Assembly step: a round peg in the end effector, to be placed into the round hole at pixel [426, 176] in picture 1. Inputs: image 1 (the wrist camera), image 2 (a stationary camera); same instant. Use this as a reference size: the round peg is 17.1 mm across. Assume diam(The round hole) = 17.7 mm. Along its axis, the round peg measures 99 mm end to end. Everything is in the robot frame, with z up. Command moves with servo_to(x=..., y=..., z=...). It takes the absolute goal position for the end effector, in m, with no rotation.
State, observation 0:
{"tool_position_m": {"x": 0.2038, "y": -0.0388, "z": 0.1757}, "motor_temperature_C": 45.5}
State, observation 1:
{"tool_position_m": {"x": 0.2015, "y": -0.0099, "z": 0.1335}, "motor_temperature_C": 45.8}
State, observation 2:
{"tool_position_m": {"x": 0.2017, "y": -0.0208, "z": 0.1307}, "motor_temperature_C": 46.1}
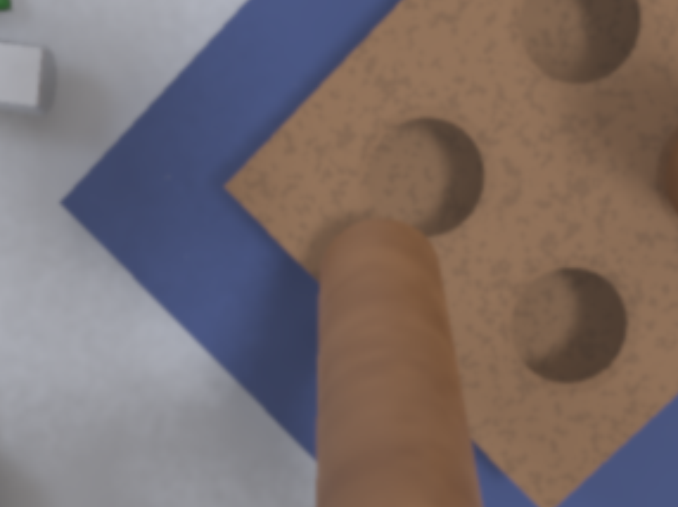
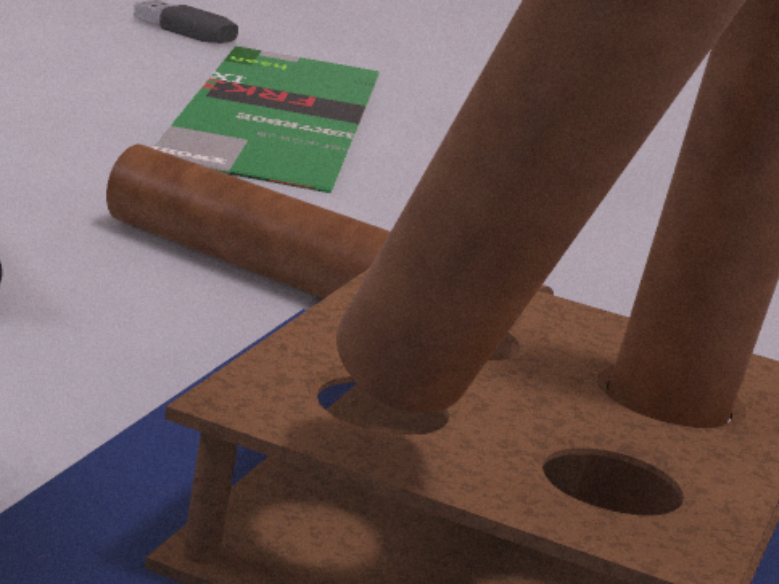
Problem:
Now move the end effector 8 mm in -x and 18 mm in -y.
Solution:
servo_to(x=0.1937, y=-0.0388, z=0.1307)
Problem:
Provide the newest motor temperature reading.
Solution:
46.1 C
